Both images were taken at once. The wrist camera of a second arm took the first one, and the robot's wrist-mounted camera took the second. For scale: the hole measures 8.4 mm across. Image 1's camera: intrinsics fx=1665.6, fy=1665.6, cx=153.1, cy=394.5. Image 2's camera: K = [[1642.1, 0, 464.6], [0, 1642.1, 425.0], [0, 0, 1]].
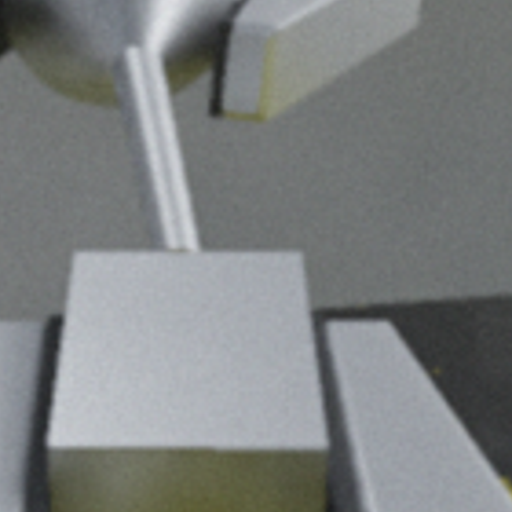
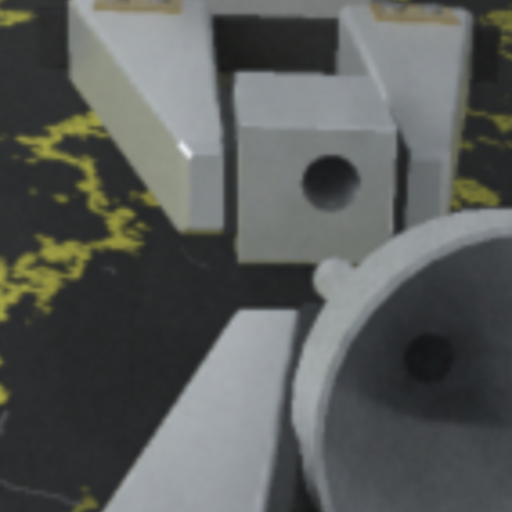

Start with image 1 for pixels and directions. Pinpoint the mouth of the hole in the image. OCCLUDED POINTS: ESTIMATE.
[167, 324]
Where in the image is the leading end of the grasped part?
[178, 267]
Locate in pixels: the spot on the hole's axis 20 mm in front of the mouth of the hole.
[169, 240]
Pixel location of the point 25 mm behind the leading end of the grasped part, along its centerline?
[155, 157]
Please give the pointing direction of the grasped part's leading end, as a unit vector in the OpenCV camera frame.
[0.11, 0.62, -0.77]
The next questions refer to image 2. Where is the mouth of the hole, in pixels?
[331, 183]
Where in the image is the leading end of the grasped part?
[334, 279]
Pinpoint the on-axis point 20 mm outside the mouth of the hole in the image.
[341, 223]
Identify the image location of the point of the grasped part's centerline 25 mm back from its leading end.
[377, 315]
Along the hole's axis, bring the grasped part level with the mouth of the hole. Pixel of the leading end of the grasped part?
[322, 223]
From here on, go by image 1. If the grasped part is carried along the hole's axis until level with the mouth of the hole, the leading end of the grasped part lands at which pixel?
[177, 375]
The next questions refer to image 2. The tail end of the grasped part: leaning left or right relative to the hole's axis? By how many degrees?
Right, 9°
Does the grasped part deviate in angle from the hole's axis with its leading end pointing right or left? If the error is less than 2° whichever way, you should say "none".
Left
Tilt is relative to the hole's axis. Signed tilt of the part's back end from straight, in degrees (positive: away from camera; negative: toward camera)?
-7°
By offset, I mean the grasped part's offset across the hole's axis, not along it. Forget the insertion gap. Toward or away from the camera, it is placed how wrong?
Too far away from the camera
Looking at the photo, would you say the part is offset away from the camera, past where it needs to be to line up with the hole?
Yes
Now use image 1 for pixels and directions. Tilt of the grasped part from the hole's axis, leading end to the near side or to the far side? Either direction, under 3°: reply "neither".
Far side
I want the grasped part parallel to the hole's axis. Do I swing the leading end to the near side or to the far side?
Near side
